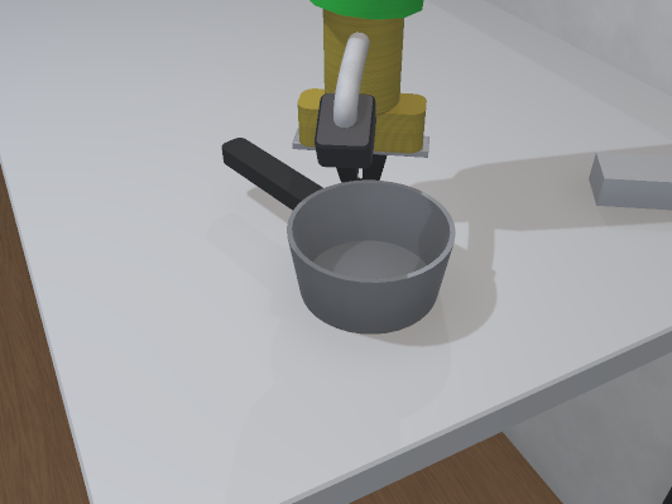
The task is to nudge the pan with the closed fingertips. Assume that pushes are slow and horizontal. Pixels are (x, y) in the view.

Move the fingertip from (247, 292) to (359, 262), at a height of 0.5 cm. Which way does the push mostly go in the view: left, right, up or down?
right

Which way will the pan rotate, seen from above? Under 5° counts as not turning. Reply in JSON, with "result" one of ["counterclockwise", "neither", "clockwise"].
{"result": "clockwise"}
